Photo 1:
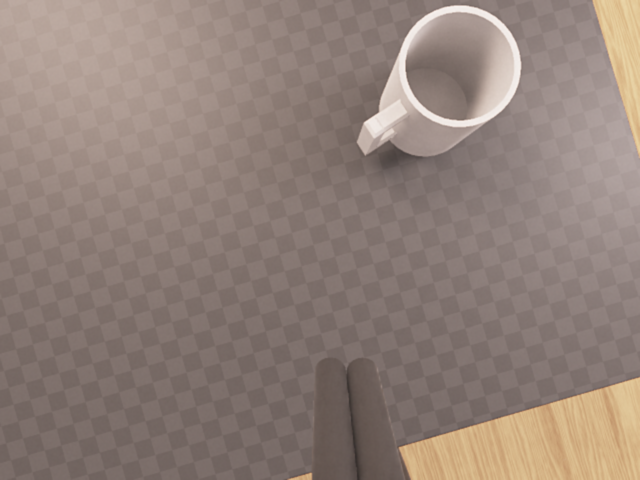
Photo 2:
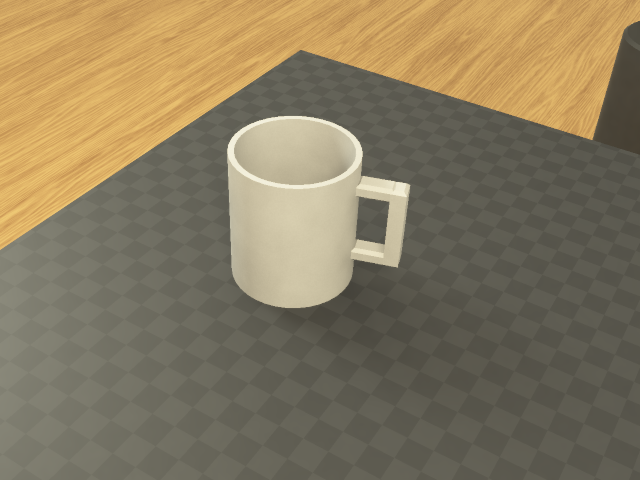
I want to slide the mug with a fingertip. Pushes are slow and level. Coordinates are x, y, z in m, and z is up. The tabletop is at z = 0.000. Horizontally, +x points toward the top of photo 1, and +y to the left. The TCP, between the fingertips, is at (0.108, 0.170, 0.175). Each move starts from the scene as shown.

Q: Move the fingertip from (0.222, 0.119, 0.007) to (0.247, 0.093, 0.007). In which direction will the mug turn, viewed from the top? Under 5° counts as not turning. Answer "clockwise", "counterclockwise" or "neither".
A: counterclockwise

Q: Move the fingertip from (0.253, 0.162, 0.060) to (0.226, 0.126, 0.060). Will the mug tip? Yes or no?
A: No

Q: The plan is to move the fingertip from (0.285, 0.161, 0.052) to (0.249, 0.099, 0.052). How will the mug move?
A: It slides, and turns counterclockwise by about 30° (seen from above).

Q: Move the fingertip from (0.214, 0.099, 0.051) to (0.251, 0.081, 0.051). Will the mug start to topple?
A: No.

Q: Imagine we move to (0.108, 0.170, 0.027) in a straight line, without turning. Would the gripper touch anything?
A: No
